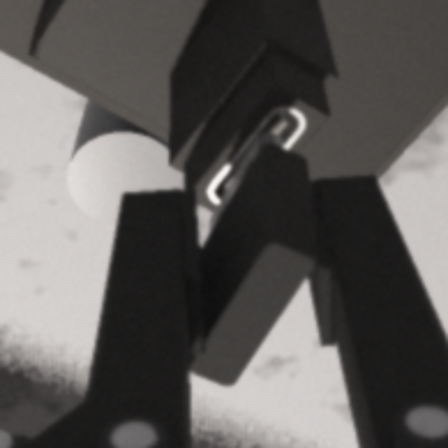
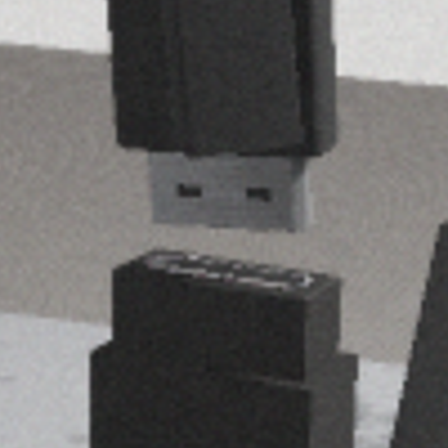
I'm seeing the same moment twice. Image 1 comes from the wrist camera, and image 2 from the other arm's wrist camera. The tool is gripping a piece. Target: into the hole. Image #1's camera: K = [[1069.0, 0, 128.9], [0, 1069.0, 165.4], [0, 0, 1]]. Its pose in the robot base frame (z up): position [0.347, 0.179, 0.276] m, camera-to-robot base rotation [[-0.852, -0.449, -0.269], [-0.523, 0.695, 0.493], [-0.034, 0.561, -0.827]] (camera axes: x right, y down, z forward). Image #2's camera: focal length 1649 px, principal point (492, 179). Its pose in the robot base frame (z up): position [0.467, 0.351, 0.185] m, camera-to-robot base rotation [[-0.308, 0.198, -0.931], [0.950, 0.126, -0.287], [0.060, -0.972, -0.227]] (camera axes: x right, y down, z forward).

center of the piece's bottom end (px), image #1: (245, 182)
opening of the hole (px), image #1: (255, 158)
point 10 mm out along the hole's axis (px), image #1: (259, 192)
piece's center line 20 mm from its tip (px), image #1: (247, 250)
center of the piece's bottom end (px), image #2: (231, 223)
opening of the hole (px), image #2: (227, 271)
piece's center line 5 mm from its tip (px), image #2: (229, 186)
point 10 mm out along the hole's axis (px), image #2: (229, 197)
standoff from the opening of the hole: 7 mm
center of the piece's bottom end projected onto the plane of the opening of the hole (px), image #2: (230, 276)
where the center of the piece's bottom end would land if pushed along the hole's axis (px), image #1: (243, 159)
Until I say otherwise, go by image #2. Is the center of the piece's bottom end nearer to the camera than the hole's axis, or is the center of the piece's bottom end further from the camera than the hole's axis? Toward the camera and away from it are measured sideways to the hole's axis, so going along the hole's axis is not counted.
nearer
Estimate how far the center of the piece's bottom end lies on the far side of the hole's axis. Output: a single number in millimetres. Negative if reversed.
-2
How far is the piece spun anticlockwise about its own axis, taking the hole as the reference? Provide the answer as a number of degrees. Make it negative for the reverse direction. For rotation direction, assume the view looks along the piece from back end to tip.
7.6
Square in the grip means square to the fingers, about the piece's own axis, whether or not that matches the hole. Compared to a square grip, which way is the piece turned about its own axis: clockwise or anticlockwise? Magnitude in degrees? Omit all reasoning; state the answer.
30.1 degrees clockwise
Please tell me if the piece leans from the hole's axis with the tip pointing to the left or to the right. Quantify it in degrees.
4.1 degrees right
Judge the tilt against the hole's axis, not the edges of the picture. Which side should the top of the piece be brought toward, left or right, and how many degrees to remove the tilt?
Right, 4.1°
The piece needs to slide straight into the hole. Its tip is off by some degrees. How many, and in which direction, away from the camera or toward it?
2.9 degrees, away from the camera.
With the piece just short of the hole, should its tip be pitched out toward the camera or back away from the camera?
Out toward the camera
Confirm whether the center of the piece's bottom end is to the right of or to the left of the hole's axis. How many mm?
0 mm
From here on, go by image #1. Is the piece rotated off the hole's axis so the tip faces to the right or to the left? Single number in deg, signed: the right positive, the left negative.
1.8
